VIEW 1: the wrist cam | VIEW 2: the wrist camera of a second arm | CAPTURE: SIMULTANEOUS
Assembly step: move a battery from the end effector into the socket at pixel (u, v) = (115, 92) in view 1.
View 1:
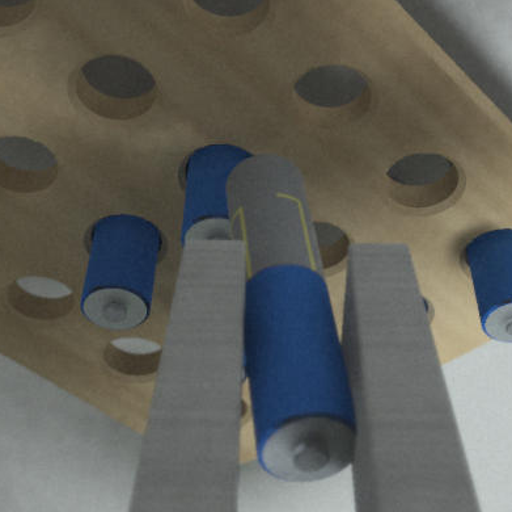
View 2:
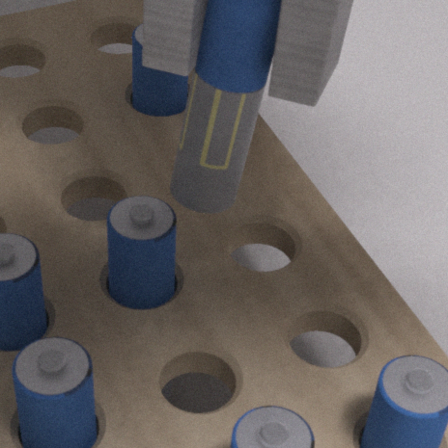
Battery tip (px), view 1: (264, 184)
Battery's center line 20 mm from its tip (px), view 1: (281, 284)
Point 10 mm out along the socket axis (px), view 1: (105, 138)
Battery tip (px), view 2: (202, 193)
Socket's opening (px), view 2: (93, 194)
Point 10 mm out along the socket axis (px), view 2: (91, 149)
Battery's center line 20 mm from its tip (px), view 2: (227, 85)
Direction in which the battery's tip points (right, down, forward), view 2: [-0.19, 0.71, 0.67]
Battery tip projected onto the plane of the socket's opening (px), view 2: (199, 247)
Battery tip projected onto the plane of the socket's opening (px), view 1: (265, 127)

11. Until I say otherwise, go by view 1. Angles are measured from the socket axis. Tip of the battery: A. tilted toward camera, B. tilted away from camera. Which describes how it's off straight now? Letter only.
B

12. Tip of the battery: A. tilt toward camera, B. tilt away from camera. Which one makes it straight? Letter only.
A

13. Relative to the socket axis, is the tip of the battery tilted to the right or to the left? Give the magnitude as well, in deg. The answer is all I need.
Left, 6°

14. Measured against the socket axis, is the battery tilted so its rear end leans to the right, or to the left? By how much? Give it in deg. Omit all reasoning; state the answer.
Right, 6°

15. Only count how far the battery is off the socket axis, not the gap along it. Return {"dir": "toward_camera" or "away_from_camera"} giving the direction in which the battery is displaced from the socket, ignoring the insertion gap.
{"dir": "away_from_camera"}

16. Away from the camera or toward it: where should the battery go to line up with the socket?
Toward it
